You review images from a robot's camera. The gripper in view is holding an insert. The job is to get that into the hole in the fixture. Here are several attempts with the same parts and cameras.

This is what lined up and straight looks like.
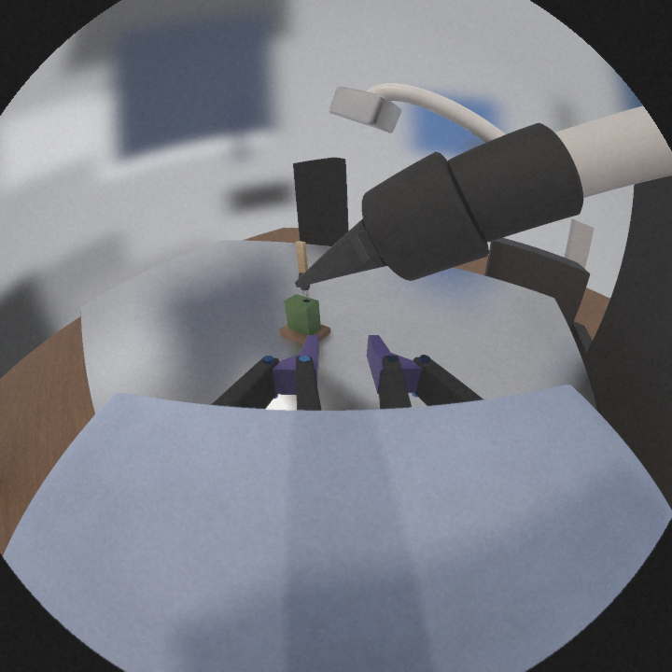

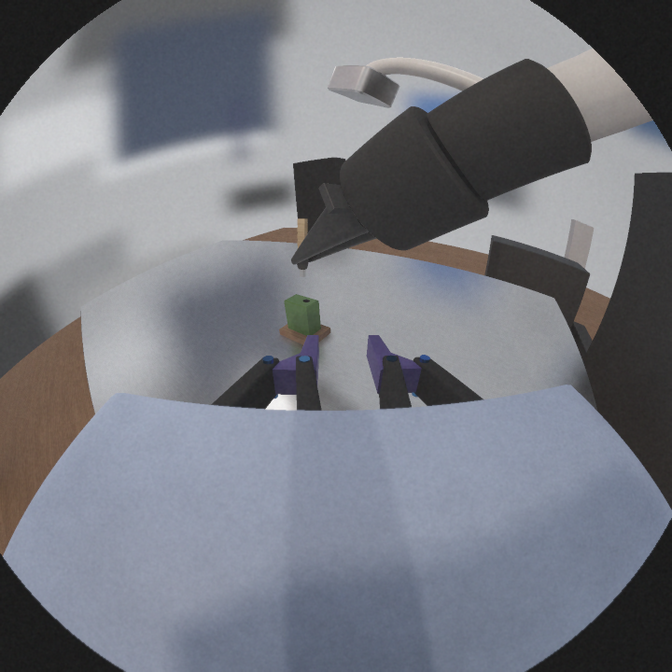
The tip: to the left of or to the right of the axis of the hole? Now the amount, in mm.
left, 1 mm
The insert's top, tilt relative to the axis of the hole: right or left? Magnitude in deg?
right, 5°
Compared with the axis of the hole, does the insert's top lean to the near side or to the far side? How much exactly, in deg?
far side, 5°
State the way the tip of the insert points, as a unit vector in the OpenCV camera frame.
[-0.02, 0.88, 0.48]

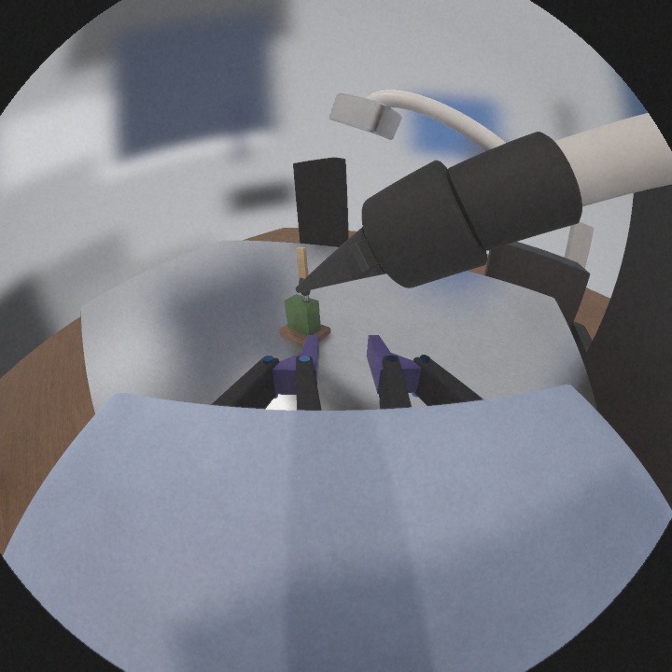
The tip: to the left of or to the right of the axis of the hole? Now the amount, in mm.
0 mm
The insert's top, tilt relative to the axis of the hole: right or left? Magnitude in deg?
0°
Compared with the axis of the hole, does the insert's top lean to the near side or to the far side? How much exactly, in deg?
0°
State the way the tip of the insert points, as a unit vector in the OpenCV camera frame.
[0.06, 0.82, 0.56]

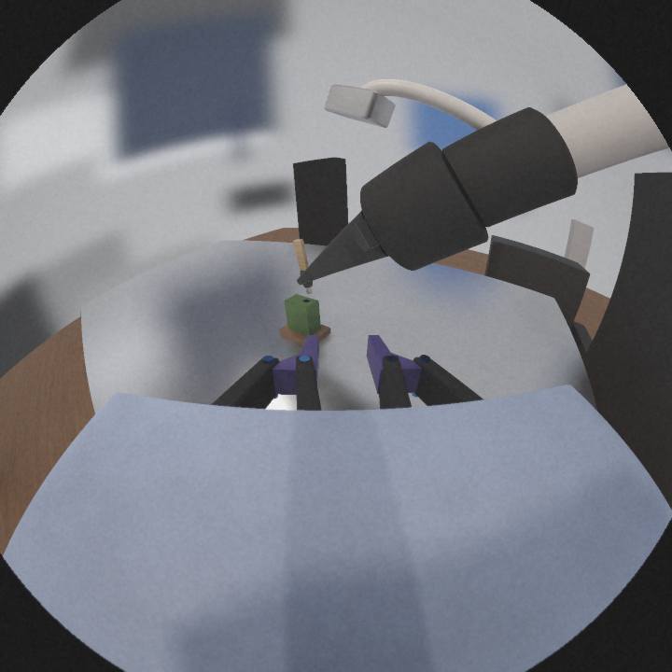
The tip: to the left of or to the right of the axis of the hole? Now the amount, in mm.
right, 4 mm
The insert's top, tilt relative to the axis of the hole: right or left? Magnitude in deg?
left, 6°
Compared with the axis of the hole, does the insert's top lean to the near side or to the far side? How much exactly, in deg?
0°
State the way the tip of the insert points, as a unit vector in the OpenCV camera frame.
[0.16, 0.81, 0.57]
